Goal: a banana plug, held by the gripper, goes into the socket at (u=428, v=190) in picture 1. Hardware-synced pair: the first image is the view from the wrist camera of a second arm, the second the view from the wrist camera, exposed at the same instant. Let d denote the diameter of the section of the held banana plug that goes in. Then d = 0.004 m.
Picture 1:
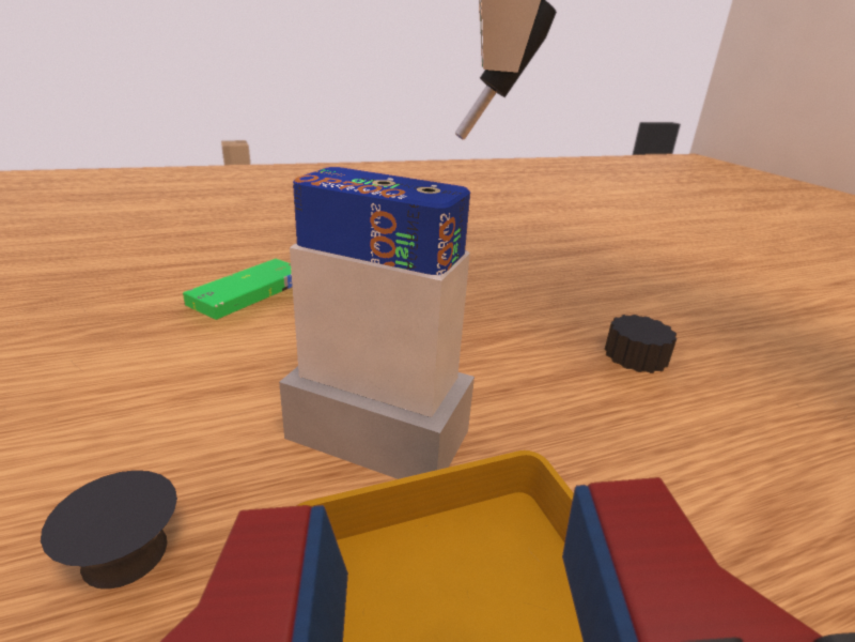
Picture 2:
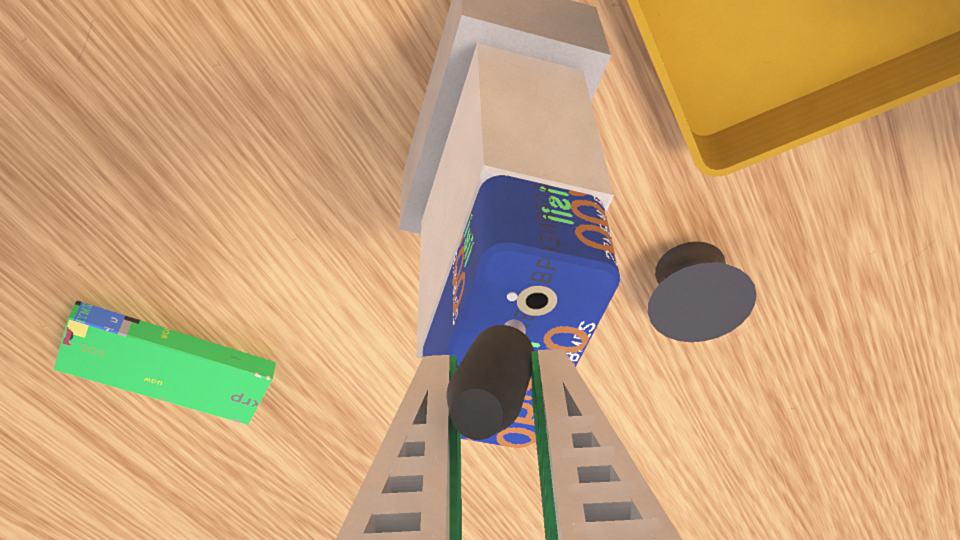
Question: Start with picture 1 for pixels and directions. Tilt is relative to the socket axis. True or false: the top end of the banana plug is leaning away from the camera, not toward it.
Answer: True

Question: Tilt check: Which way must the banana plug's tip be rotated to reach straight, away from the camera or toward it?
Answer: The tip must be rotated 9° away from the camera.

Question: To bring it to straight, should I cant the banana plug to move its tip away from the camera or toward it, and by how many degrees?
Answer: Tip away from the camera, 9°

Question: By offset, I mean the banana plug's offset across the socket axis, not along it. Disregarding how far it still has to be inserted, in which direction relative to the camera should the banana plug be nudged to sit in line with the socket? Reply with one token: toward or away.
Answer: toward

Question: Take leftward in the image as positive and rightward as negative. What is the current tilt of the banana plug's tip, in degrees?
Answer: 31°

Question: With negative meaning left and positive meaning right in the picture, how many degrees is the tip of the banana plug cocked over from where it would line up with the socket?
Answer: -31°

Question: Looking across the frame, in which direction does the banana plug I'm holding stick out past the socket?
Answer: To the right.

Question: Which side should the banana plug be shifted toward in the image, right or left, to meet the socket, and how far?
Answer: Left, 8.8 mm

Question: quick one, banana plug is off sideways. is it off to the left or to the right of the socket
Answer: to the right
